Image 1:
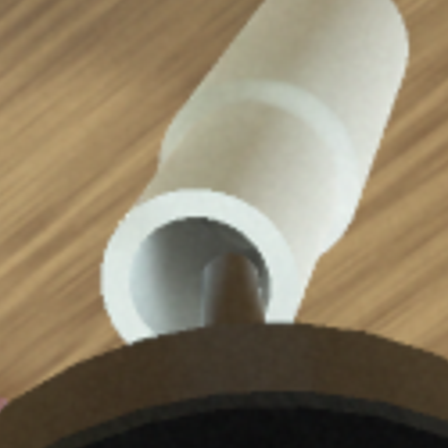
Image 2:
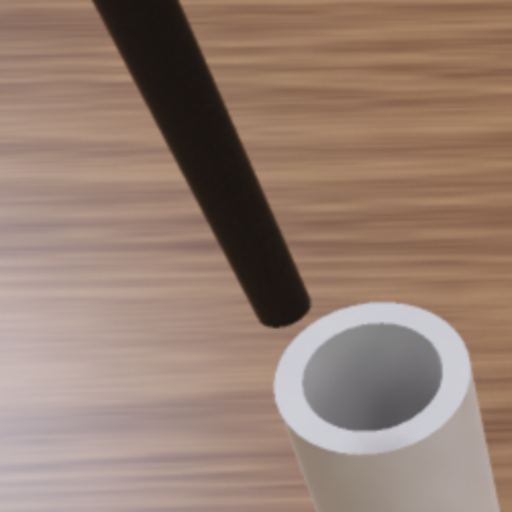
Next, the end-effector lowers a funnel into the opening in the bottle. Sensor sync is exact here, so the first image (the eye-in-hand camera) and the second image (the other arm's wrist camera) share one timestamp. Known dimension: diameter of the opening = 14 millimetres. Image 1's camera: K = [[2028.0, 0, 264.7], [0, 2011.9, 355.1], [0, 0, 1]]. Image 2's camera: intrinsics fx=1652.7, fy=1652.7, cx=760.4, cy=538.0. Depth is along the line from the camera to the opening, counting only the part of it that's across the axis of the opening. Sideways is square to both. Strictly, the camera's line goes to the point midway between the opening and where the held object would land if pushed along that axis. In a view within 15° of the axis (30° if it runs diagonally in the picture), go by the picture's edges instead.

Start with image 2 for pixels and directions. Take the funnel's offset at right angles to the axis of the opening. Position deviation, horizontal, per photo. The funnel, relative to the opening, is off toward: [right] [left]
Left
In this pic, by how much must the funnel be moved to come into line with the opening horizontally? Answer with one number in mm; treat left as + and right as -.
-6.1 mm
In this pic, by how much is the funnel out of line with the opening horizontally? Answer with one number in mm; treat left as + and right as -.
+6.1 mm
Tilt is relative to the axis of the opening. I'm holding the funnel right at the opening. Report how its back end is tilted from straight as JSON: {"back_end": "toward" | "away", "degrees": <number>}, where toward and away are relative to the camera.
{"back_end": "away", "degrees": 8.5}
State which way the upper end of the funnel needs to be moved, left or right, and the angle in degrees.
Right, 5.9 degrees
